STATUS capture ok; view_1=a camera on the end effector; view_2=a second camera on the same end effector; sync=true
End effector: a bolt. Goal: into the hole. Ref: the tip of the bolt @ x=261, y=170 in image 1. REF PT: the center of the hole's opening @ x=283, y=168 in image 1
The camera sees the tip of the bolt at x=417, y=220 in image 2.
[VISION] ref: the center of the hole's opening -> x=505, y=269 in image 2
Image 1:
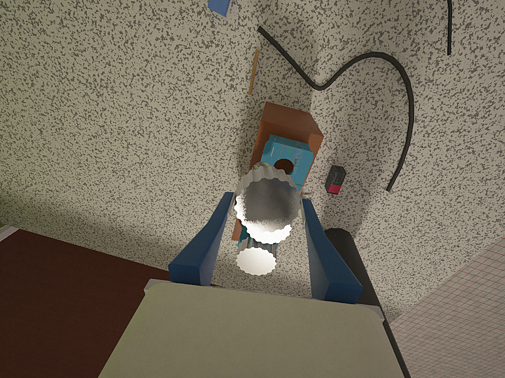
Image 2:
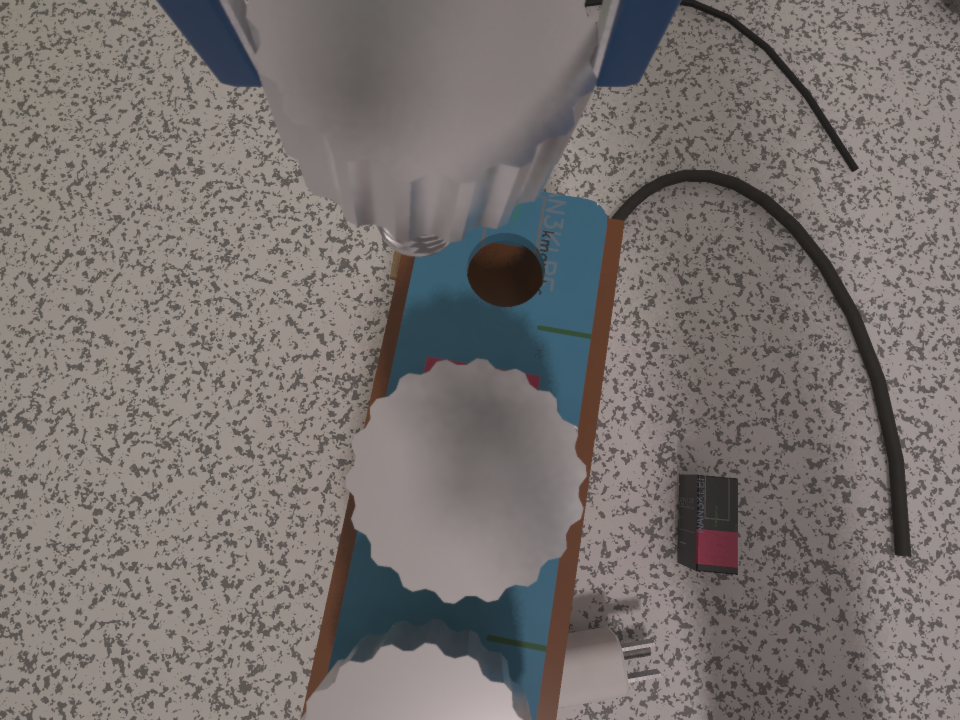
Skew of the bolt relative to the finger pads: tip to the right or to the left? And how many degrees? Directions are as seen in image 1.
8° left
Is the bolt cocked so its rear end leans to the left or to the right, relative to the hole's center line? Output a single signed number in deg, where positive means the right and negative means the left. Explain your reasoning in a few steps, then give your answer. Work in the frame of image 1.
Tip at x=261, y=170
50 mm back along its center line: x=266, y=199
If it were straight, that would be at x=257, y=199
The difference has a component of 9.1 px to the right
At about 1.33 px/mm, that's 9.1 / 1.33 = 6.8 mm
Its rear end leans asin(6.8 / 50) = 8° that way, so its tip points to the left
=> 8
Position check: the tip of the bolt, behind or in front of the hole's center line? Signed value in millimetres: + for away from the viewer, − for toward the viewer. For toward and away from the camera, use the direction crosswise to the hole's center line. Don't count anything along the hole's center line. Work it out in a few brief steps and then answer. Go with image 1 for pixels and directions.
Image 1: tip at x=261, y=170, hole at x=283, y=168
Image 2: tip at x=417, y=220, hole at x=505, y=269
Let g be the gap along the axis, d the offset away from image 1's camera, and s the offset to the right in image 1
s ≈ -21.5 mm
In image 1 it looks 1.2 mm out along the axis: 0.43 g + 0.9 d + 0.1 s = 1.2
In image 2 it looks 9.0 mm out along the axis: 0.35 g - 0.92 d + 0.18 s = 9.0
Solving: g = 20.6 mm, d = -6.1 mm
=> -6.1
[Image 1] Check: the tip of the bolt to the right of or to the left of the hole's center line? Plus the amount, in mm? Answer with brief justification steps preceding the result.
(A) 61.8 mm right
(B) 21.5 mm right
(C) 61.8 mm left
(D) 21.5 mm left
Tip at x=261, y=170, hole at x=283, y=168
Gap along the axis ≈ 20.7 mm
Pushed straight in, it lands at x=262, y=162
Its miss has a component of 20.9 px to the left
Scale that way ≈ 0.97 px/mm
Offset = 20.9 / 0.97 = 21.5 mm
=> D
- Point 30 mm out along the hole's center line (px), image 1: x=284, y=182
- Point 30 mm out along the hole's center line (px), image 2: x=511, y=221
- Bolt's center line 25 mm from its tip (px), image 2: x=421, y=163
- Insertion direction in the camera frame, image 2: [0.00, 0.20, 0.98]
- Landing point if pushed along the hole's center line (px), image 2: x=425, y=253
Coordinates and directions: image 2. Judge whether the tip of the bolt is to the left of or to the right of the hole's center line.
Left
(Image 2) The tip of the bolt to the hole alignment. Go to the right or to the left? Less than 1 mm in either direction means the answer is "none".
Right
